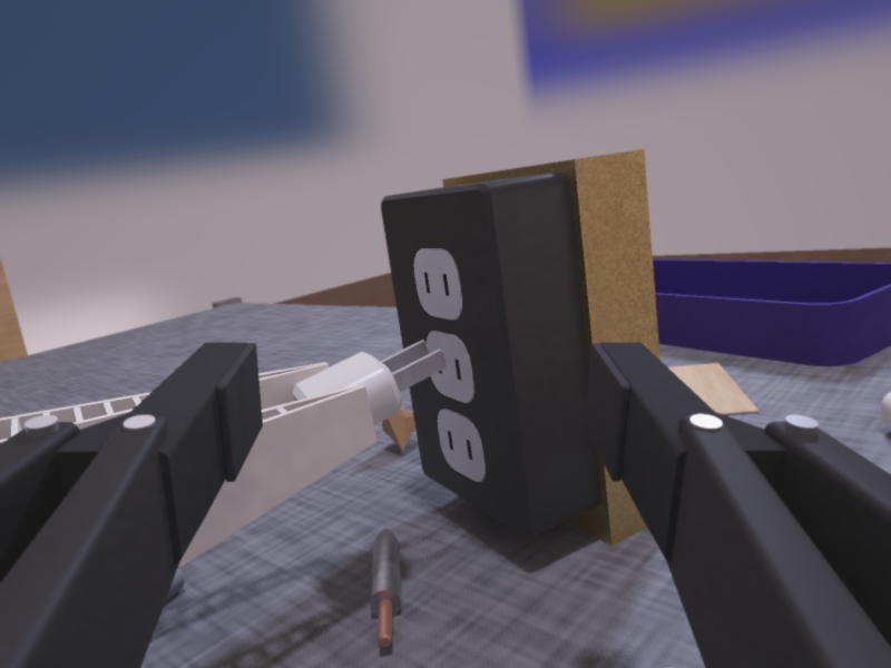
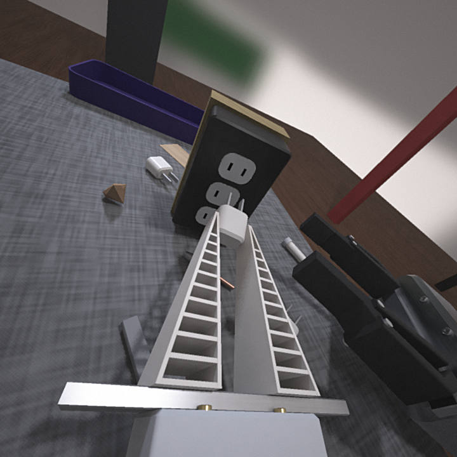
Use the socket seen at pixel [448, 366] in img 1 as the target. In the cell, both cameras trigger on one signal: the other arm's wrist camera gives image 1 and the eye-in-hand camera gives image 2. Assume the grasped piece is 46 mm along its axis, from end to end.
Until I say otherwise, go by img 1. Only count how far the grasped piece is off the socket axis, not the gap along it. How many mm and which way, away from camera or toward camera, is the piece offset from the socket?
10.7 mm toward the camera.
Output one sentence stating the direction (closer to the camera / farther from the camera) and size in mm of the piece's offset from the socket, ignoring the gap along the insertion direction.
The piece is 10.7 mm closer to the camera.
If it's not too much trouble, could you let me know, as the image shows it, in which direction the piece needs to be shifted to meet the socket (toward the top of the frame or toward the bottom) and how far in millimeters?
Toward the bottom of the frame, 5.7 mm
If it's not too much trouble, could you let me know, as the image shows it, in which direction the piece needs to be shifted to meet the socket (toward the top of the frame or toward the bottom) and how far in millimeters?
Toward the bottom of the frame, 5.7 mm
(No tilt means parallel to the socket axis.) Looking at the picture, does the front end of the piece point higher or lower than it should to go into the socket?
higher
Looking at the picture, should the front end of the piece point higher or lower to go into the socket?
lower
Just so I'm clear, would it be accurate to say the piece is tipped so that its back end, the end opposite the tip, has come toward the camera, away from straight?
No
